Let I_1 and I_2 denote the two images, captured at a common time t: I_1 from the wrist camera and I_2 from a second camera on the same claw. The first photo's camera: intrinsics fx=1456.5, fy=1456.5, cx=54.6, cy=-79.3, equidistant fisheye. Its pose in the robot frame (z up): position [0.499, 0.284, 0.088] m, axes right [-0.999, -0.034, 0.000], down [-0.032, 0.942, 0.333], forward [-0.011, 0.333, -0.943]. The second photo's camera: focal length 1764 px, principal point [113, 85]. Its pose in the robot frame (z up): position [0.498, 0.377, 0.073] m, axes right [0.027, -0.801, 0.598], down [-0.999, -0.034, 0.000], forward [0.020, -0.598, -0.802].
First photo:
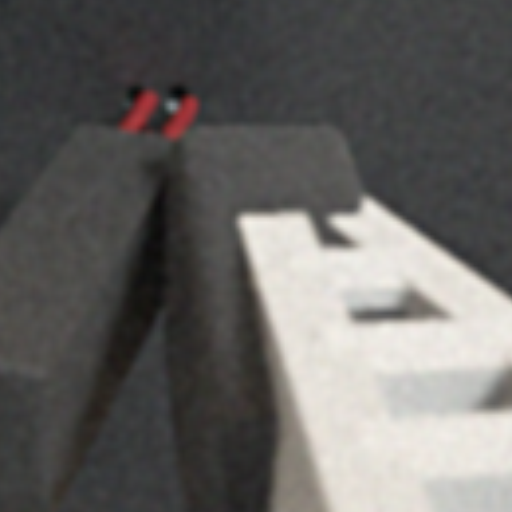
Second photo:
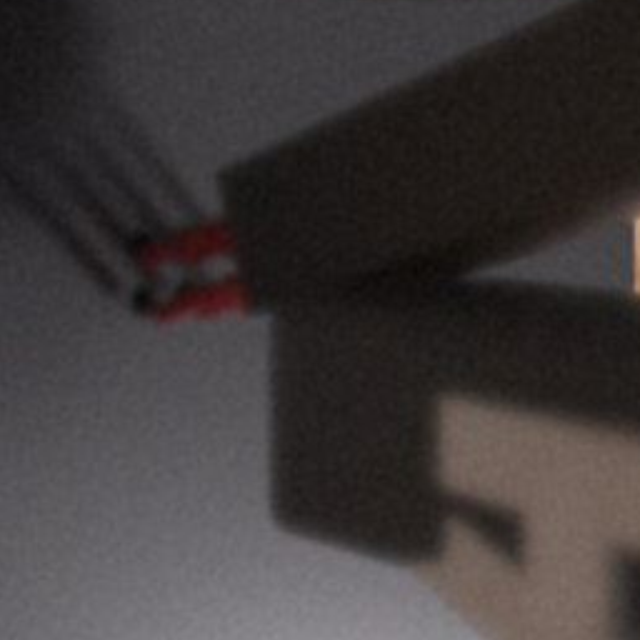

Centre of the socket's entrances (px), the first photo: [156, 134]
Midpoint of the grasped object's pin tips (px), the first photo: [167, 139]
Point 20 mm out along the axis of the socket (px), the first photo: [181, 323]
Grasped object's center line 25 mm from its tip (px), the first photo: [23, 373]
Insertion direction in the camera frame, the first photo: [0.00, -0.33, 0.94]
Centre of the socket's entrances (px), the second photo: [186, 267]
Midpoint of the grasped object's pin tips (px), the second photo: [196, 282]
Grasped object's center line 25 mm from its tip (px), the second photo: [629, 108]
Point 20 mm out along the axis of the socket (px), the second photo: [526, 311]
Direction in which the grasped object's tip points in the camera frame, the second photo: [-0.57, 0.33, 0.75]
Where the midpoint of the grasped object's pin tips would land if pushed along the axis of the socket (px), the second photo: [186, 281]
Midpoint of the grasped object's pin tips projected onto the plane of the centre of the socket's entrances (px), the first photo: [166, 134]

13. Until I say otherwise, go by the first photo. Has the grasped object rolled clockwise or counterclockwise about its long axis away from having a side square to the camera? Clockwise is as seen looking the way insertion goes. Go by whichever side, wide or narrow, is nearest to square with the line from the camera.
Counterclockwise

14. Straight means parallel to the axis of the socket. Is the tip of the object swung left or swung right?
It's swung right.

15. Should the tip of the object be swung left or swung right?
It should be swung left.

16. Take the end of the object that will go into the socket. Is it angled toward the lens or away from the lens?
Away from the lens

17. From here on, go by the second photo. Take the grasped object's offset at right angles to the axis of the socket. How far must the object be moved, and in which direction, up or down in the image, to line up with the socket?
1 mm up

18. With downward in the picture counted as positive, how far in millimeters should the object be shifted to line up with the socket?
-1 mm

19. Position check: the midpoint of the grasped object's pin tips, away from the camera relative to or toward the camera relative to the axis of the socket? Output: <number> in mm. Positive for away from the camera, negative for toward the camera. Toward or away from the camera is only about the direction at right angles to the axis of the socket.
0
